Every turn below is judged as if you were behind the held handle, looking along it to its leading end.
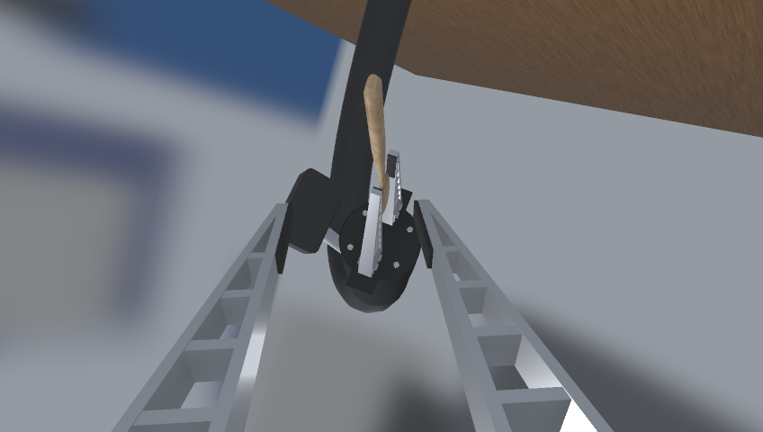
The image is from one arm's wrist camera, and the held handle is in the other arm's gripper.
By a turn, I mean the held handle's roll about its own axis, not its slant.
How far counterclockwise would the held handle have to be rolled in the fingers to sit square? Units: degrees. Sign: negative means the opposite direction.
8
